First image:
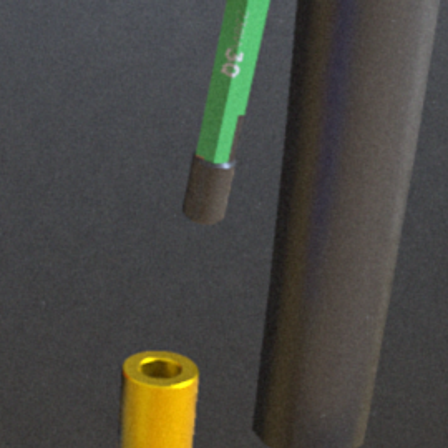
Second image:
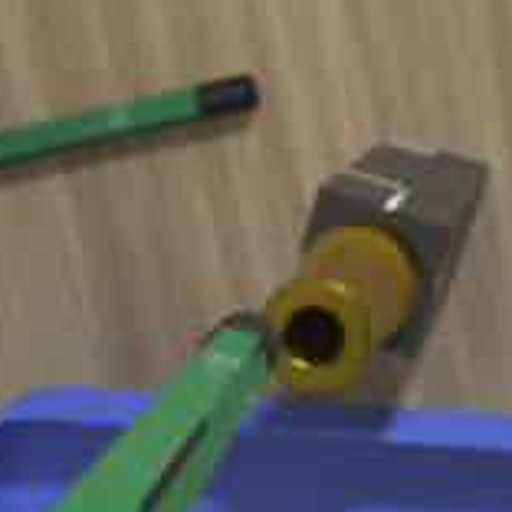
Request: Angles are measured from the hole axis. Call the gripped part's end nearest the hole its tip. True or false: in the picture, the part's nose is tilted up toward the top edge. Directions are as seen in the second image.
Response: False
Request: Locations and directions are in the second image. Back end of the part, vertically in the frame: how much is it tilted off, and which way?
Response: 5°, up
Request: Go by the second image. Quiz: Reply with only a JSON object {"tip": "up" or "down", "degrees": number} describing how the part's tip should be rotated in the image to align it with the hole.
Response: {"tip": "up", "degrees": 5}
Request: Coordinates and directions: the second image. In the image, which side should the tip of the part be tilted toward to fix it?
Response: Right
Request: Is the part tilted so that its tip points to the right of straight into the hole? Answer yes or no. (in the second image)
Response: no
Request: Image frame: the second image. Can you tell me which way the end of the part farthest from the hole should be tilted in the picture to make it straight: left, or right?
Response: Left
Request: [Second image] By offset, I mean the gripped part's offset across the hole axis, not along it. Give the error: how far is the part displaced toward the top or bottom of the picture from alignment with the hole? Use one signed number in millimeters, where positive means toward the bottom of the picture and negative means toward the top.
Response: -7.3 mm
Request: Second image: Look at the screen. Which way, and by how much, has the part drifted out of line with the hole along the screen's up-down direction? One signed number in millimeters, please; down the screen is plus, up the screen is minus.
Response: -7.3 mm
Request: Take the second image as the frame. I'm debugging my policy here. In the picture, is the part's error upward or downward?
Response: Upward
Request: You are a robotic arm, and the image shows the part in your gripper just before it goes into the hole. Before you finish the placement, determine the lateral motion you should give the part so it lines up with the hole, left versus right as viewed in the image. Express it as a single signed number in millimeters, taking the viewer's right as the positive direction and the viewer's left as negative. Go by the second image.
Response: +2.0 mm
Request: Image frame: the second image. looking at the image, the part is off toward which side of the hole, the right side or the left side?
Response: the left side
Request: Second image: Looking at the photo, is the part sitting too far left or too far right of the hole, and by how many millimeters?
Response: Too far left, 2.0 mm
